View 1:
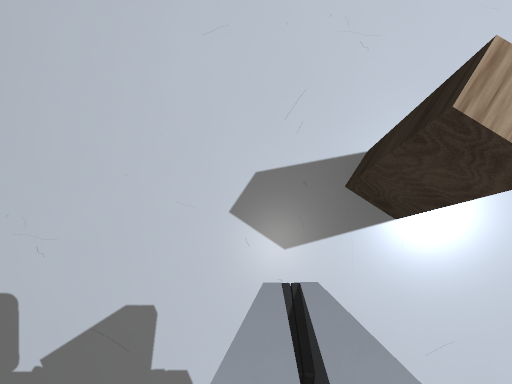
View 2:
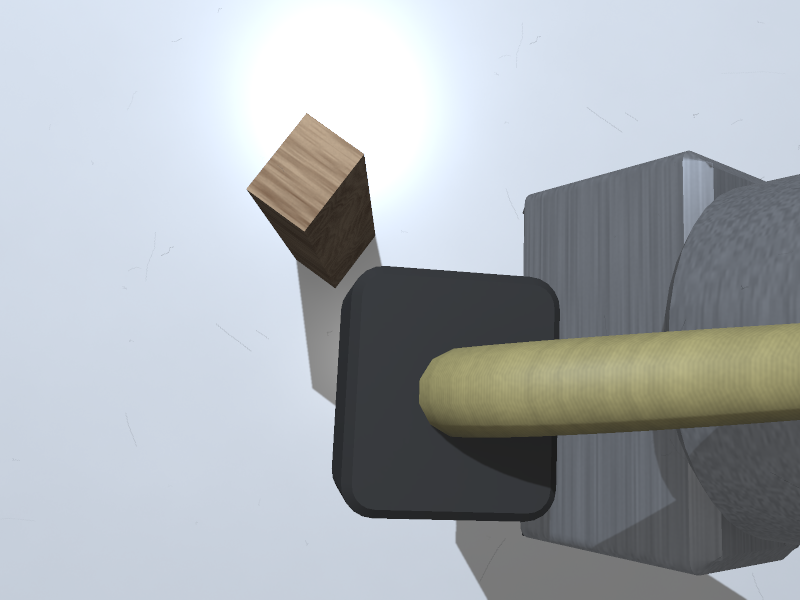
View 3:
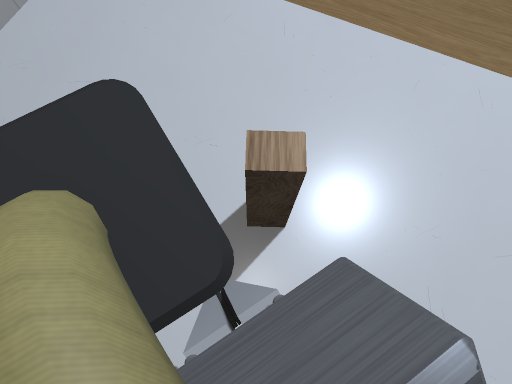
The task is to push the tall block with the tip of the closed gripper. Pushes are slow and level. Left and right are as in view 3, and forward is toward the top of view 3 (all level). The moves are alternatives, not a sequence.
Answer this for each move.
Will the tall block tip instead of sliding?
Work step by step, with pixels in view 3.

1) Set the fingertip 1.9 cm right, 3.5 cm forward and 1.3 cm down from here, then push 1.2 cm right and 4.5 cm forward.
Center of mass: [269, 189]
Path: [257, 227] to [277, 155]
The push is 10.6 cm up, and the edge of the base is 1.3 cm past the center of mass.
Tipping takes table friction over about 0.1, and most tables have more.
Answer: Yes

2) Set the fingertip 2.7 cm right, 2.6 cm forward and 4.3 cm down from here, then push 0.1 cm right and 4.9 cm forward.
Center of mass: [269, 189]
Path: [270, 253] to [271, 181]
The push is 7.6 cm up, and the edge of the base is 1.2 cm past the center of mass.
Tipping takes table friction over about 0.2, and most tables have more.
Answer: Yes
